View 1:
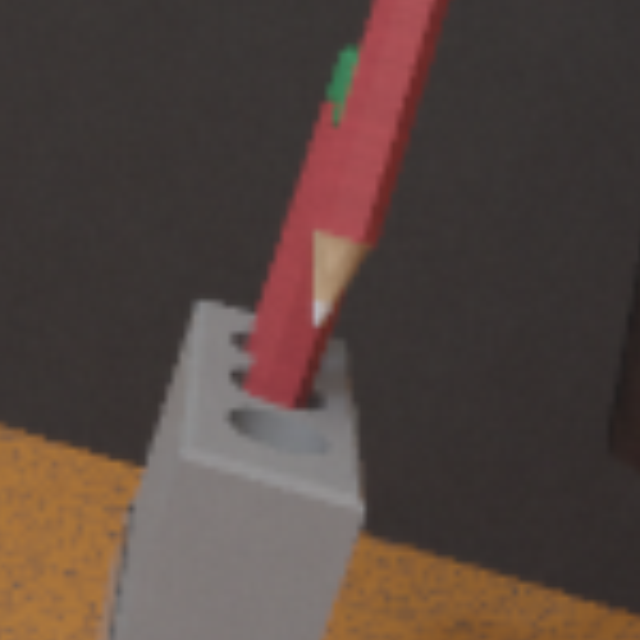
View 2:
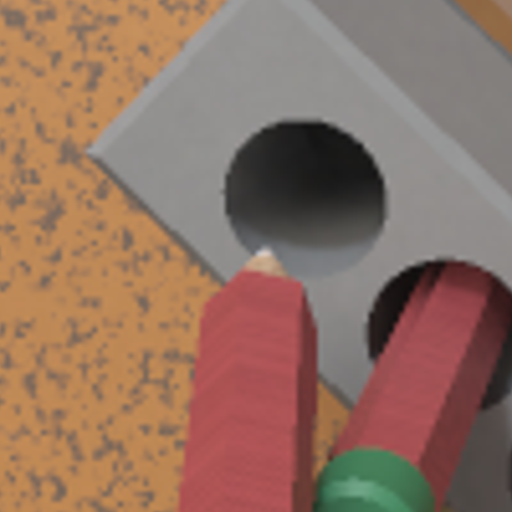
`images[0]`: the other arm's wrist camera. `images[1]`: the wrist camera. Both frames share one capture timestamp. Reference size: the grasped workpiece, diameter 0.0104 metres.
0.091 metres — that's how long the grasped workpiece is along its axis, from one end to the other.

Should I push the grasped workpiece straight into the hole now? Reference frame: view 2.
Not yet. Tilt the grasped workpiece's tail end 10° left and 9° up in the image, pivoting on its leading end. Then push it straight in.
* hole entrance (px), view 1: (278, 431)
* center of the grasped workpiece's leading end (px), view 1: (316, 324)
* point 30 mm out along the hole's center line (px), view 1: (338, 249)
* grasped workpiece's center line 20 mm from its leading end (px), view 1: (354, 195)
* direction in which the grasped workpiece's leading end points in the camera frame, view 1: [-0.27, 0.96, 0.08]
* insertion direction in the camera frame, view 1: [-0.27, 0.91, 0.31]
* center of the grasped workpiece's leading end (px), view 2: (265, 253)
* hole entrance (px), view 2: (304, 199)
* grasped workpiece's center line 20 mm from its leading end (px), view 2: (257, 354)
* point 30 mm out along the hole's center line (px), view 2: (238, 288)
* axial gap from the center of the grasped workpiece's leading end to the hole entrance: 17.8 mm
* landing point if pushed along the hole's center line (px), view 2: (302, 203)
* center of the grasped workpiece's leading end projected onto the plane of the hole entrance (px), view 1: (280, 431)

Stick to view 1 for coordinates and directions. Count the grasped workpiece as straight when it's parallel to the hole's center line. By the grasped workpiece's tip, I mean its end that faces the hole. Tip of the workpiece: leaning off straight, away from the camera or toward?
Toward

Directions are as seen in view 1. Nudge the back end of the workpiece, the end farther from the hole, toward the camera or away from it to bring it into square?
Toward the camera
